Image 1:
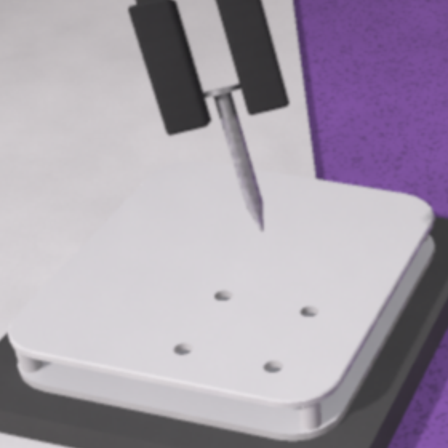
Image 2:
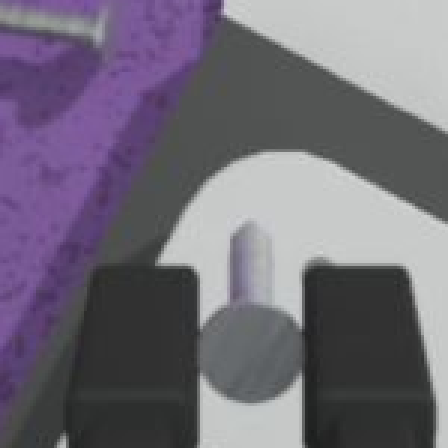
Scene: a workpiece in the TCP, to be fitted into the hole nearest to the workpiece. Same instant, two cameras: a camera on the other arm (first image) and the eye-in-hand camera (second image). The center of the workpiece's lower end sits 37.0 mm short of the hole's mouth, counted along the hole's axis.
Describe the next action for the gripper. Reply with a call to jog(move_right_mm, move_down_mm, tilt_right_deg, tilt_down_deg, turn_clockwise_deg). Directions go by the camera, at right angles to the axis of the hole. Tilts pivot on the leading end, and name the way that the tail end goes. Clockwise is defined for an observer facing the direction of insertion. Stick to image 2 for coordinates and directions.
jog(1.1, 3.1, -9, -24, 0)
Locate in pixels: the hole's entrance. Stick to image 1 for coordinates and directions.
(273, 366)
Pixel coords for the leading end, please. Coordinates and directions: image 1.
(262, 231)
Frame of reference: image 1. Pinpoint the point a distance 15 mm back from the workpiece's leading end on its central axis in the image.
(240, 157)
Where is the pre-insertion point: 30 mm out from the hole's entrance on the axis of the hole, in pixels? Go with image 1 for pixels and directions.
(258, 253)
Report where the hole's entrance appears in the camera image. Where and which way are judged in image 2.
(319, 278)
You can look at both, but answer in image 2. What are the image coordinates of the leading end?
(250, 222)
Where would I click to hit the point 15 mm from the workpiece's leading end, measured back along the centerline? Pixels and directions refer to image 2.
(250, 286)
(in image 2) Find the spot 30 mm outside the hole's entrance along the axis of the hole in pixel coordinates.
(276, 263)
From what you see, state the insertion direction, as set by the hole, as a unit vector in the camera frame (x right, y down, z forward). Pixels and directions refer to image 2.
[0.16, 0.22, 0.96]
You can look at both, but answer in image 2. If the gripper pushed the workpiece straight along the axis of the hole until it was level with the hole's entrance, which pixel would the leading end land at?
(308, 248)
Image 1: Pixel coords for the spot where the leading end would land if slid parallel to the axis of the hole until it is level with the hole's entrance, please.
(279, 374)
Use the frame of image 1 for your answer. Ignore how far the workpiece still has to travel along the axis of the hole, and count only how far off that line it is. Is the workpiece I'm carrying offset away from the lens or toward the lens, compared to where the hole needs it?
It's offset toward the lens.
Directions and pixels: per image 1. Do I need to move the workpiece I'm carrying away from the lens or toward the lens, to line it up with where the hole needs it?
I need to move it away from the lens.
